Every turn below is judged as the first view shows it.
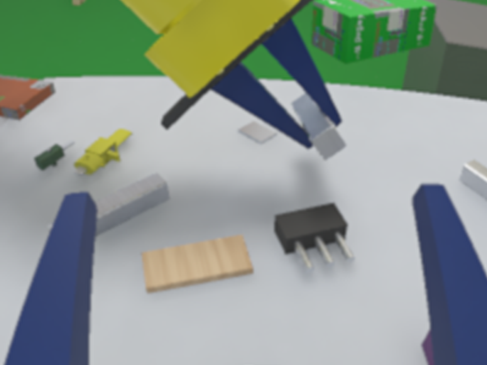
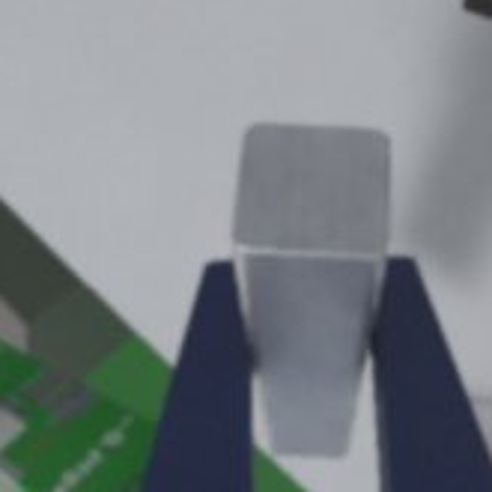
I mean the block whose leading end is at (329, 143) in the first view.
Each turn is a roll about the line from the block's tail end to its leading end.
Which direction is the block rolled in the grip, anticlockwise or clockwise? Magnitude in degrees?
clockwise, 6°
